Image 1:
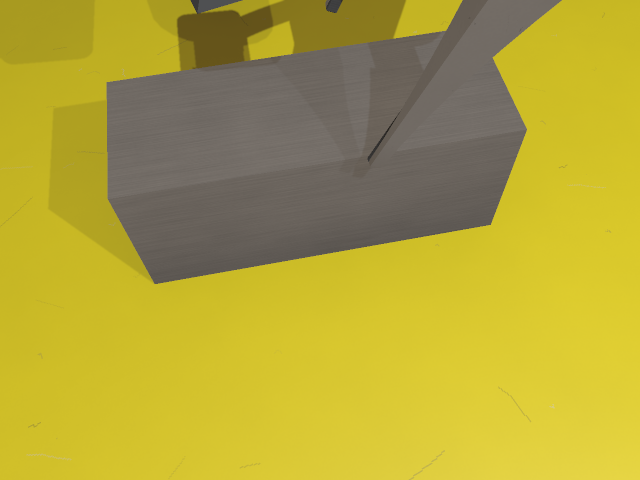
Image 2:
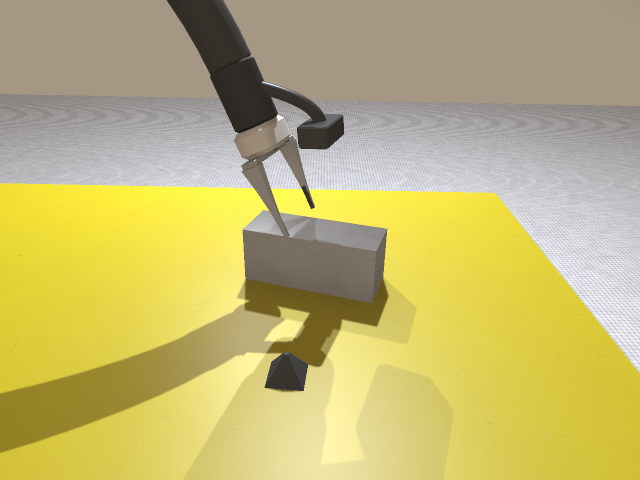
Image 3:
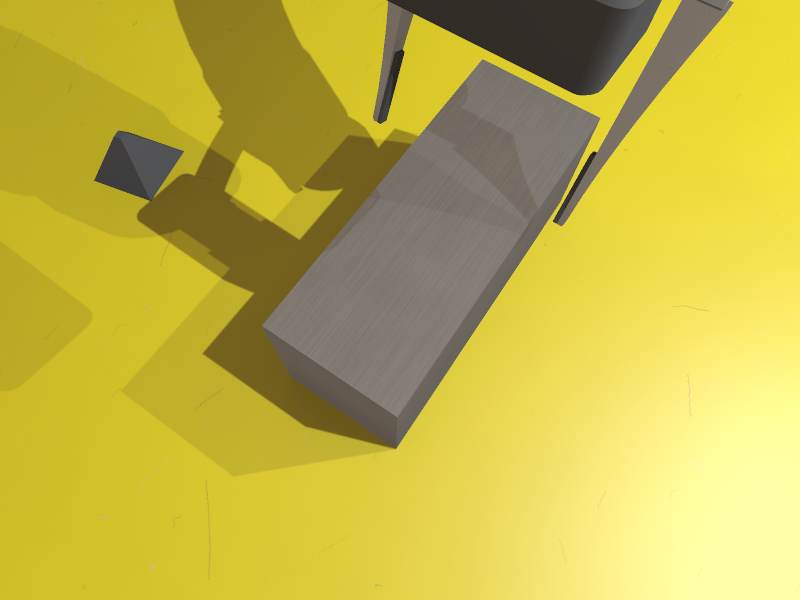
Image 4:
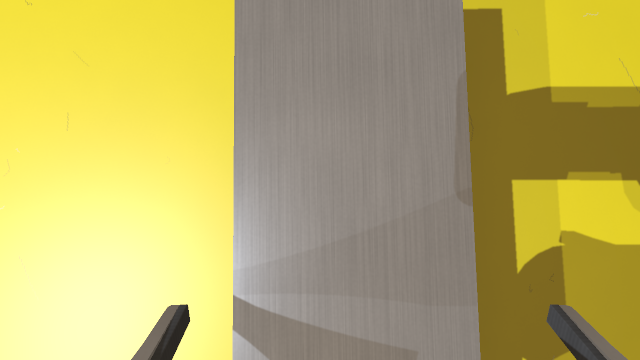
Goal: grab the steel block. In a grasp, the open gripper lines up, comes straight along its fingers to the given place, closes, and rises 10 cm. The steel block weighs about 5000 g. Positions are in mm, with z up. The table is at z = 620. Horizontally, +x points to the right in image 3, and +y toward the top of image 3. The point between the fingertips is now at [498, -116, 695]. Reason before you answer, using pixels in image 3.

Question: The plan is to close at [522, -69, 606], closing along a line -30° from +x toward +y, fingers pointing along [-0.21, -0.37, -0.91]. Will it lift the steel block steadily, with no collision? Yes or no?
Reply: Open fingertips: [424, 166] and [550, 226]
Their height above the table: -14 mm
Way in: a finger hits the table at [563, 203].
Answer: No
